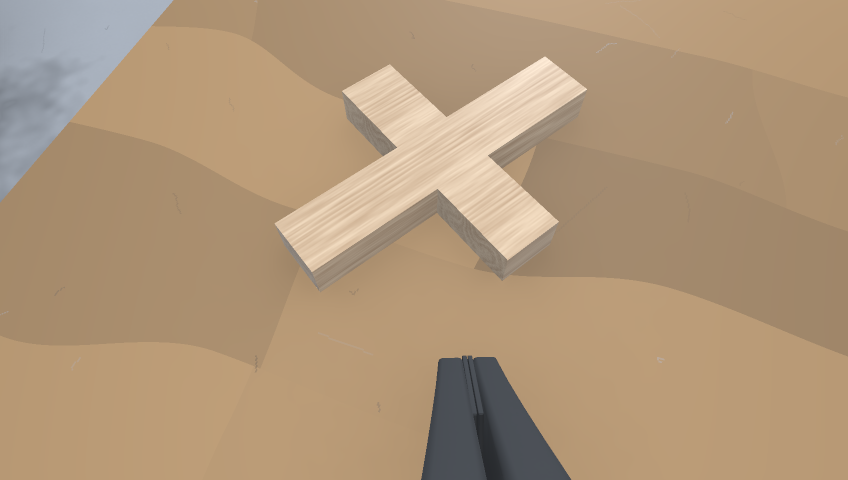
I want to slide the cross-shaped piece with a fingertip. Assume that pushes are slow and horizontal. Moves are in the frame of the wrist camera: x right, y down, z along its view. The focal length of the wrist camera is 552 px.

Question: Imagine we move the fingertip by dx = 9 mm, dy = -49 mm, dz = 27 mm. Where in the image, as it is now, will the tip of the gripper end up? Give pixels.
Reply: (491, 186)

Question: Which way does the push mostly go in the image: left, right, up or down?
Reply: up

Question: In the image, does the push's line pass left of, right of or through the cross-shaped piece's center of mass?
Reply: Right of it

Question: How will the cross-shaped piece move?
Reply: It slides, and turns counterclockwise by about 30° (seen from above).
